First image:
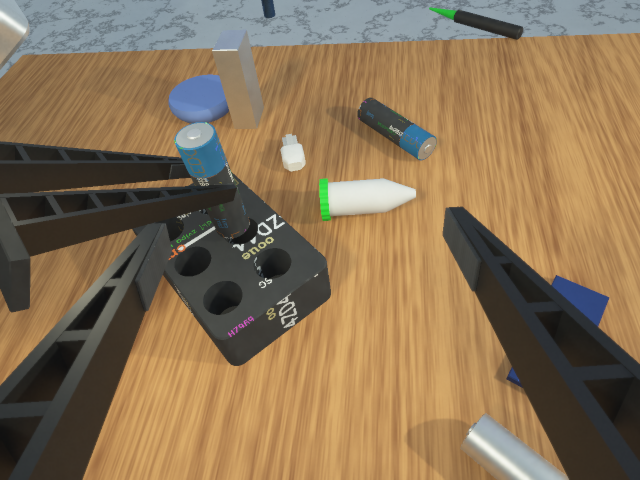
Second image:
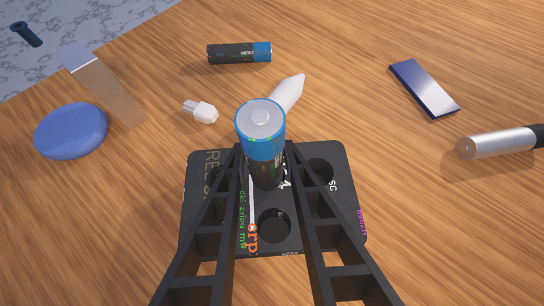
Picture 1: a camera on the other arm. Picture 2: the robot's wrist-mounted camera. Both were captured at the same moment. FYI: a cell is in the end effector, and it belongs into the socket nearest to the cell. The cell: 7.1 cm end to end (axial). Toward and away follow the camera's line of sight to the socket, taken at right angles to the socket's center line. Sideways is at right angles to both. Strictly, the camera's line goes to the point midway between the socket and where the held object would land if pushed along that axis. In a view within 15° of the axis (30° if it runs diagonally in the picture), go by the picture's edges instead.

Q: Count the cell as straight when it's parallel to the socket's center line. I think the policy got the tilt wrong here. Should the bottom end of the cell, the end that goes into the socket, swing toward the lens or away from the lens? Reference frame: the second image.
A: toward
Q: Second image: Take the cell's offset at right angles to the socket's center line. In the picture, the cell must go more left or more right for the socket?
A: More right
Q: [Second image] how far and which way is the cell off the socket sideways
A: 2.1 mm left
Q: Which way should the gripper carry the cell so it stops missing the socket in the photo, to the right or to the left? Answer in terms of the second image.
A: It should carry it to the right.
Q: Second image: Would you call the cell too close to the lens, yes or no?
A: Yes
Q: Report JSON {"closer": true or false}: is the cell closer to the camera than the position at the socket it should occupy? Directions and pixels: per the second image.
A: {"closer": true}
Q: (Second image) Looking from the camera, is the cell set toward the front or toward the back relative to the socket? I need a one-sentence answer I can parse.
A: It is set toward the front.
